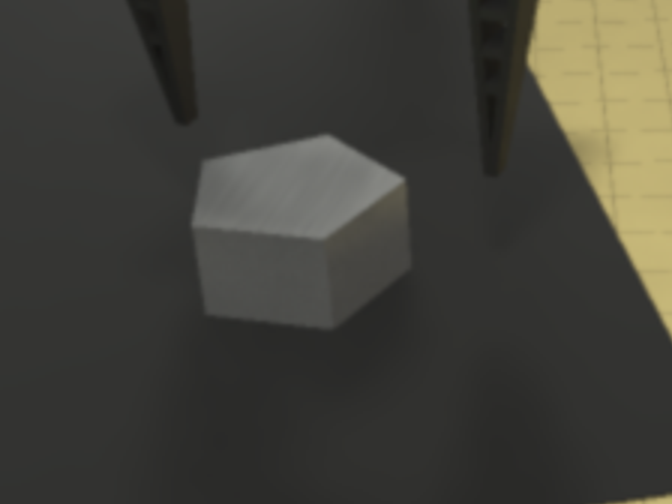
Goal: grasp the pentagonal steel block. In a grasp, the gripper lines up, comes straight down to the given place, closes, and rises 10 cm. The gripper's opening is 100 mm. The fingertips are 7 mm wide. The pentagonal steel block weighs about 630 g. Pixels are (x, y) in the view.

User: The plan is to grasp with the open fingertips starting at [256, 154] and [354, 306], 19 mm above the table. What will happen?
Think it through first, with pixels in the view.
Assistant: Way in: clear.
The fingers overlap it by 11 mm from their tips.
Width at the pads: 60 mm
Once gripped, the pads press on it head-on.
Weight: about 630 g
Center of mass: [295, 231], 4 mm horizontally from the middle of where it's gripped
The pads can hold that.
Answer: It's held firmly, and lifts cleanly.
